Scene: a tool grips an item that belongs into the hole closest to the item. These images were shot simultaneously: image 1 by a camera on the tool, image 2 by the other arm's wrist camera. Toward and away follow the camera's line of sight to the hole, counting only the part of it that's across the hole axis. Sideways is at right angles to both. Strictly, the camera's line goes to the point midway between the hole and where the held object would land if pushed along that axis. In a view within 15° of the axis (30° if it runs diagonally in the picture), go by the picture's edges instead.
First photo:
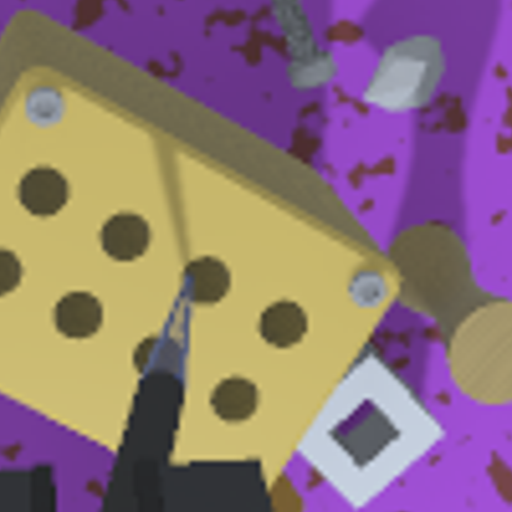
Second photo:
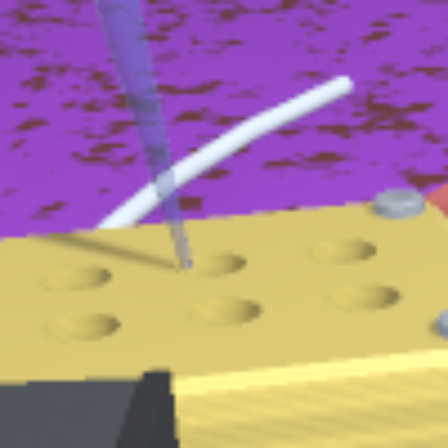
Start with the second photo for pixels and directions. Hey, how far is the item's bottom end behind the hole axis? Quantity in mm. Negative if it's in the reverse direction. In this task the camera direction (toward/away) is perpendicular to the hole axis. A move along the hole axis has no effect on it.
-1.0

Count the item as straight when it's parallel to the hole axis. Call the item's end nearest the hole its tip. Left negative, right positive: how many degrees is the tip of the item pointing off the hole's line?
9°

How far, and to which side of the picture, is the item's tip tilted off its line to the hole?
9° to the right

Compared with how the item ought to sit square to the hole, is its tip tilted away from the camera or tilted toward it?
Away from the camera

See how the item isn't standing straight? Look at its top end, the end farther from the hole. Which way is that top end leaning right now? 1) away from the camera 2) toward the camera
2

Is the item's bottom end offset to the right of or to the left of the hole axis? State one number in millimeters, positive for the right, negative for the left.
-2.5
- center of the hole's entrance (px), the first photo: (205, 280)
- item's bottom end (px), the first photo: (189, 278)
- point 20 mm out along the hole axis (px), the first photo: (222, 319)
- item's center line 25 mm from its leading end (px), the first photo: (177, 327)
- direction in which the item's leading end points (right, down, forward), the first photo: [0.17, -0.32, 0.93]
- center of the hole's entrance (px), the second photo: (209, 265)
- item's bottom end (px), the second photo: (187, 267)
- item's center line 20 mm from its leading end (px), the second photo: (144, 107)
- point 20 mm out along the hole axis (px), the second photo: (196, 94)
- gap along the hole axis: 0.3 mm
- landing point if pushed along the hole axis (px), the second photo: (187, 270)
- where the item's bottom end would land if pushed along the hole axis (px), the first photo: (189, 277)

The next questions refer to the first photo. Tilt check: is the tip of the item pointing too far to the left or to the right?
right

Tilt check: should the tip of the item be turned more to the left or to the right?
left
